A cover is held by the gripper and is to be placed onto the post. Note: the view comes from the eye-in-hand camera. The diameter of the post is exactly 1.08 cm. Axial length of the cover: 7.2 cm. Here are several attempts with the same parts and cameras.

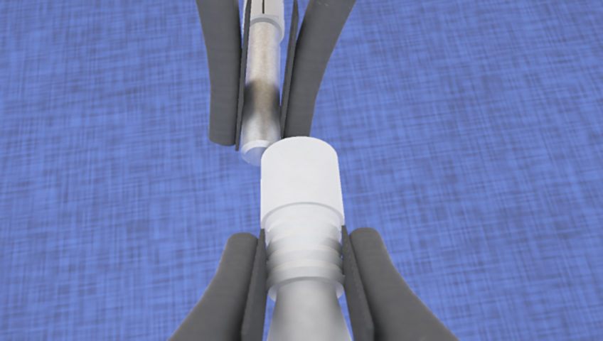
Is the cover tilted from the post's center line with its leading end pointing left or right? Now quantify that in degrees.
0°
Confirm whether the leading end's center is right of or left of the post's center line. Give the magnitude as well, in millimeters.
10 mm right
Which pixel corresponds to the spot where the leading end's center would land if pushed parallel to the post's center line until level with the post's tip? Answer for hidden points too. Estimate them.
[299, 159]

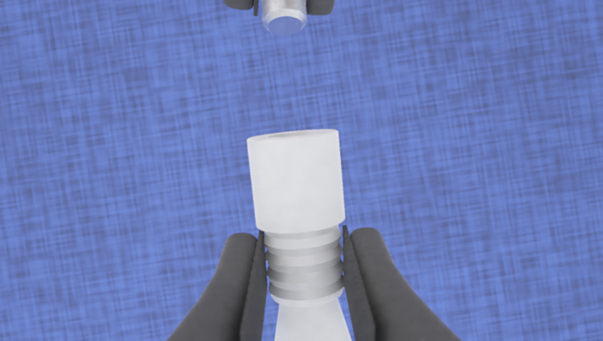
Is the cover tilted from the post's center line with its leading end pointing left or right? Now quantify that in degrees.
2° left
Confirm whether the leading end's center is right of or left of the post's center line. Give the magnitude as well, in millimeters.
0 mm
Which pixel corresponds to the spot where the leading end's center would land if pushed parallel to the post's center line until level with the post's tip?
[284, 22]
